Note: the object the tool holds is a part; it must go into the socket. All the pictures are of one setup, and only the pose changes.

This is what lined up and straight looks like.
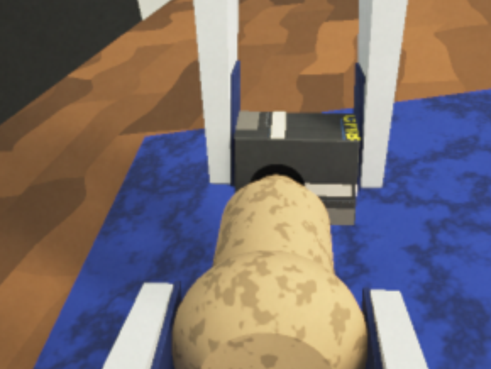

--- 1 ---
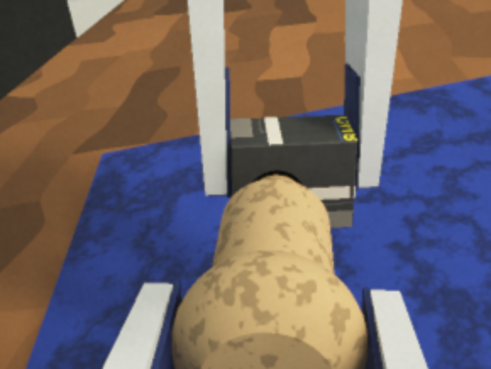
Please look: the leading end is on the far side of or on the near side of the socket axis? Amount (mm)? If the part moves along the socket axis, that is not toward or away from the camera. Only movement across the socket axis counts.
0.0 mm
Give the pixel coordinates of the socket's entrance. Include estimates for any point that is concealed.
[275, 196]
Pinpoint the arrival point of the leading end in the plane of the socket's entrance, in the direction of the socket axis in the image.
[276, 195]

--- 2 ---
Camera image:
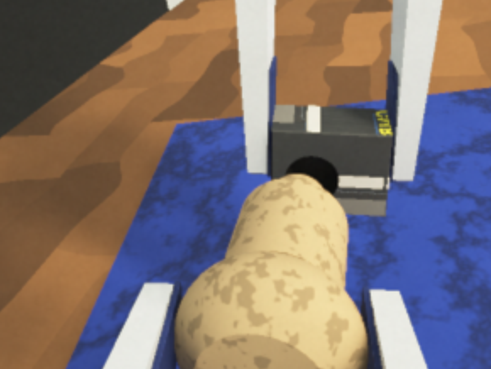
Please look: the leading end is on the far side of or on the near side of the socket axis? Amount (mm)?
near side, 2.6 mm
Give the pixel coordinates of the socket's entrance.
[311, 179]
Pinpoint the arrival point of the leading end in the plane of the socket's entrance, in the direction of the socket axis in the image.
[300, 171]

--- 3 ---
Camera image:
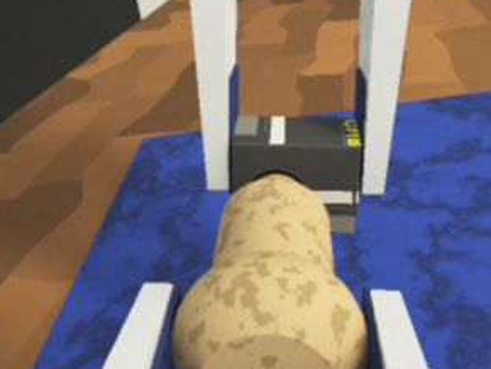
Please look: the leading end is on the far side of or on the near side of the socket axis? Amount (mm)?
0.0 mm
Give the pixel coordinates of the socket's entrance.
[276, 195]
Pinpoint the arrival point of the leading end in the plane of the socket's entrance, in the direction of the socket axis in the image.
[276, 195]
